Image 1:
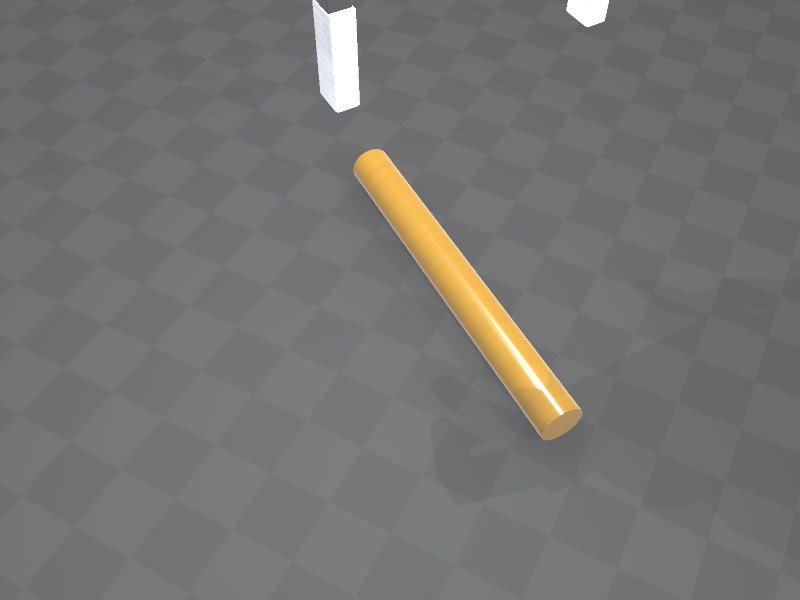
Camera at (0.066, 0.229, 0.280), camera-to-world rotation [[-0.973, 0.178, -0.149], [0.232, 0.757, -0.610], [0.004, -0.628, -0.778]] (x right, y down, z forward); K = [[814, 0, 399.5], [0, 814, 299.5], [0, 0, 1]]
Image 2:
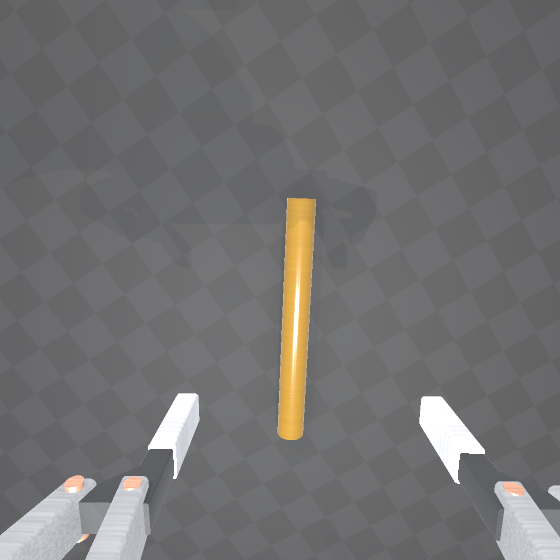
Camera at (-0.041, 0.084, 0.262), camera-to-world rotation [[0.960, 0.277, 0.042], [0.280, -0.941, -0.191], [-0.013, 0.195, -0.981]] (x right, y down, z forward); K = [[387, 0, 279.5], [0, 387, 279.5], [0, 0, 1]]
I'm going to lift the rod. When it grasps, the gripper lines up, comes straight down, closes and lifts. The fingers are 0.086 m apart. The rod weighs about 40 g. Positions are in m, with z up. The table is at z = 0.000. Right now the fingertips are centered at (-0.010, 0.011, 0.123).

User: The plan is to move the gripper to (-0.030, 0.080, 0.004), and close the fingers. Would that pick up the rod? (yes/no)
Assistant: yes

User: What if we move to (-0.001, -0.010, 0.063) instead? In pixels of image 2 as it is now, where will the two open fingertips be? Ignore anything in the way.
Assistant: (228, 389) and (383, 391)

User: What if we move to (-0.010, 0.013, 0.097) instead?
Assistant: (212, 374) and (400, 376)

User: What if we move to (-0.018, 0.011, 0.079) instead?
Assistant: (202, 358) and (374, 360)

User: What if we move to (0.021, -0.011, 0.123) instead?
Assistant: (257, 474) and (471, 477)

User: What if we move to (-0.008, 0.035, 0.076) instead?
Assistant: (233, 317) and (406, 319)

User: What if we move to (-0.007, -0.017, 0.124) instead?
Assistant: (187, 472) and (401, 475)

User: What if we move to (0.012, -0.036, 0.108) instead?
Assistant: (226, 492) and (416, 495)

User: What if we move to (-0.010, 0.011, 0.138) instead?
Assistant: (190, 429) and (434, 432)
